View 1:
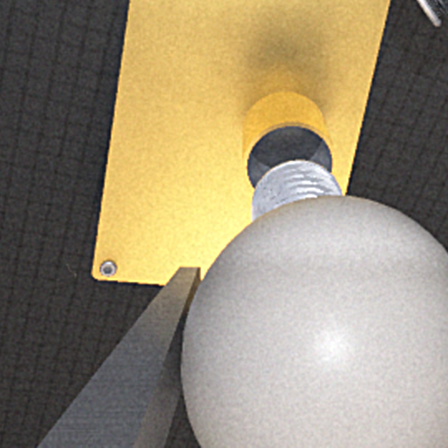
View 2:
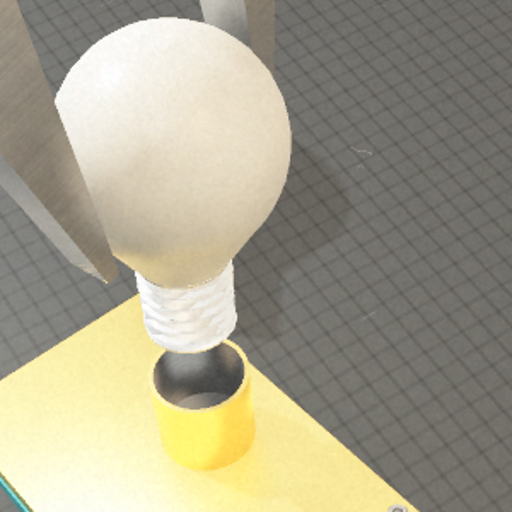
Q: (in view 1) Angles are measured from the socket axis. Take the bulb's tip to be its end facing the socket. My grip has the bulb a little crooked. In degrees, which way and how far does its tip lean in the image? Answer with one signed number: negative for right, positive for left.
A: 2°

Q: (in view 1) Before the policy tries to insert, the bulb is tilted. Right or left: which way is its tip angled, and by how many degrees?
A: Left, 2 degrees
